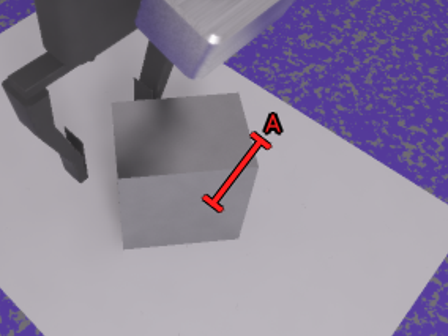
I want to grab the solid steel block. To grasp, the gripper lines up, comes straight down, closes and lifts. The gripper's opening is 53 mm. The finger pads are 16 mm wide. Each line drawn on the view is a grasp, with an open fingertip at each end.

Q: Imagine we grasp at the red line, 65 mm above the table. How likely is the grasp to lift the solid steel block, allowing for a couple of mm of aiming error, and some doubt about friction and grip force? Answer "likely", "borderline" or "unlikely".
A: unlikely
